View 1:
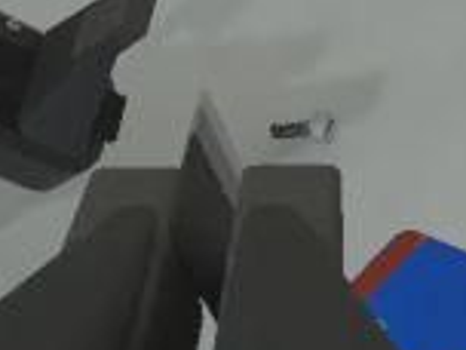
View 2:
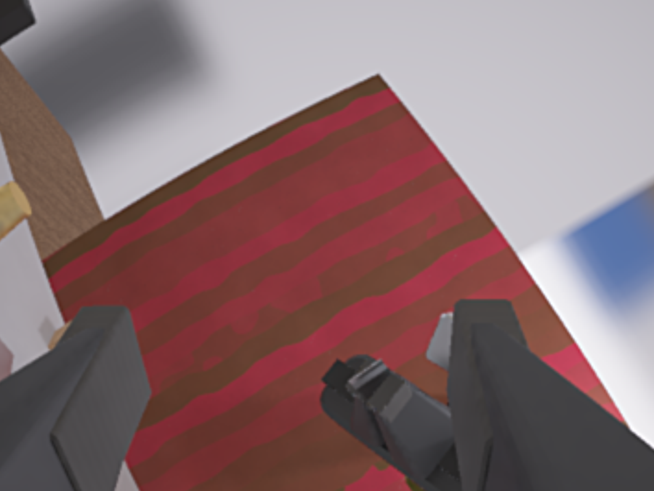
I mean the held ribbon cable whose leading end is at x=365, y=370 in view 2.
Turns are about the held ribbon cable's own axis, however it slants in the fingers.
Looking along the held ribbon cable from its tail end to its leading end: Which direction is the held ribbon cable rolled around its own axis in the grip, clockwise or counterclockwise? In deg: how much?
counterclockwise, 19.7 degrees
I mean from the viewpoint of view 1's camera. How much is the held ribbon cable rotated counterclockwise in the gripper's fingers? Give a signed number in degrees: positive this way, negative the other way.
19.7
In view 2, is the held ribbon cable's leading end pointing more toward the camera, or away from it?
toward
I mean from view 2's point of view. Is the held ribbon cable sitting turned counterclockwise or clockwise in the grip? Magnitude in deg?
clockwise, 19.7 degrees
